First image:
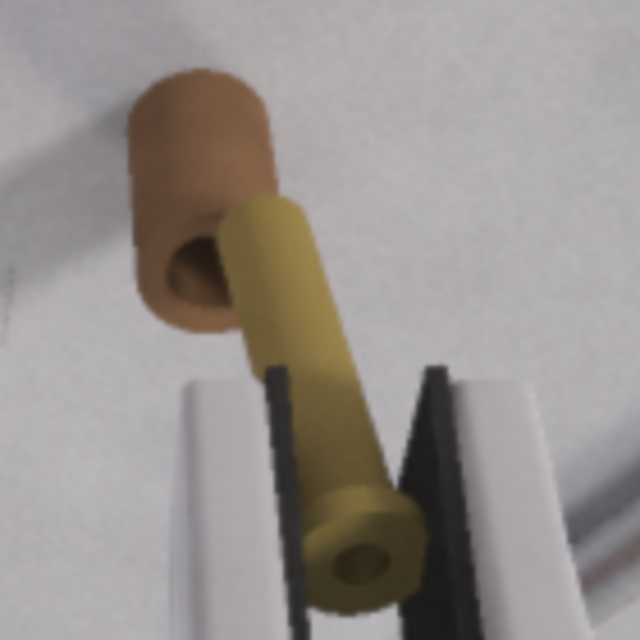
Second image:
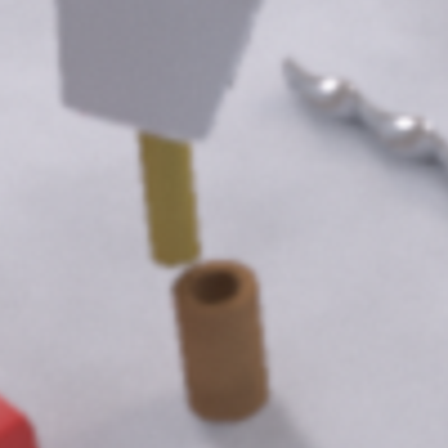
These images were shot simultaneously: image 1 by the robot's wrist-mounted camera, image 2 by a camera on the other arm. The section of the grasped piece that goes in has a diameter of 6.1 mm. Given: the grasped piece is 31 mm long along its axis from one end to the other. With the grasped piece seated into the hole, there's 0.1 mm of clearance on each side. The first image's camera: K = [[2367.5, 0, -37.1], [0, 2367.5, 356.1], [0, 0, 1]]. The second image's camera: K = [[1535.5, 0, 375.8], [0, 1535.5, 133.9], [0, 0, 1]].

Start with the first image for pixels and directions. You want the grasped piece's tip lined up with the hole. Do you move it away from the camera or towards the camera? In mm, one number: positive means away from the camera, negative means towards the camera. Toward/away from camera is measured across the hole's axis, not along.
5
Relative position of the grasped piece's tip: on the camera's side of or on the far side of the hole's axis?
Camera's side
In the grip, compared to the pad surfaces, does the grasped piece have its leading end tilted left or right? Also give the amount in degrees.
Left, 6°
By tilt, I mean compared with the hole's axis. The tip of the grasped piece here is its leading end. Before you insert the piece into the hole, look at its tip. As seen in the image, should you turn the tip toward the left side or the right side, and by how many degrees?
The right side, 6 degrees
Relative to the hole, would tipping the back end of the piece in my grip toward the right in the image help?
No
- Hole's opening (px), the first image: (212, 275)
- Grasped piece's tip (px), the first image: (262, 232)
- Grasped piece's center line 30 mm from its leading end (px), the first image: (358, 557)
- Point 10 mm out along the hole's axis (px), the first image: (222, 371)
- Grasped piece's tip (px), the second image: (175, 254)
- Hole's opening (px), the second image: (214, 285)
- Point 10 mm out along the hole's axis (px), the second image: (206, 216)
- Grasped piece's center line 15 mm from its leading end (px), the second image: (164, 142)
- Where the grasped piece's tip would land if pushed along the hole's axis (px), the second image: (177, 269)
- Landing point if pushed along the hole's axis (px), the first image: (260, 212)
